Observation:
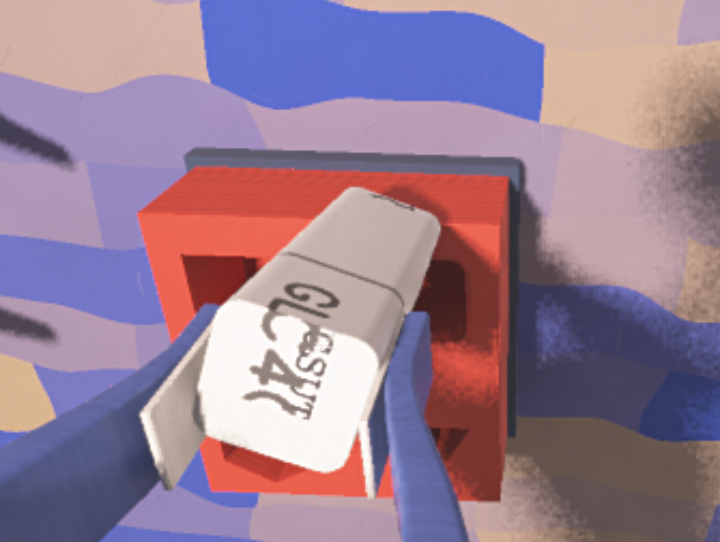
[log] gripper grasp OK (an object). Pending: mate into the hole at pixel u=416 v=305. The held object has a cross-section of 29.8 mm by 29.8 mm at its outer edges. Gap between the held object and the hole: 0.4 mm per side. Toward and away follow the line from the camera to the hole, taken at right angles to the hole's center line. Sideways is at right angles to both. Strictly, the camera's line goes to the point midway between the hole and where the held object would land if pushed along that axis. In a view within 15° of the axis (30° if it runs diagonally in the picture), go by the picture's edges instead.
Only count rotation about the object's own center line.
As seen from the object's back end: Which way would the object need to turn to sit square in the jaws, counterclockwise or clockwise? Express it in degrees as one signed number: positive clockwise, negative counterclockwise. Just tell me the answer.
-19

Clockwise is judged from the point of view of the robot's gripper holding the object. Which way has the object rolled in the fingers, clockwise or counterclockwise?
Clockwise
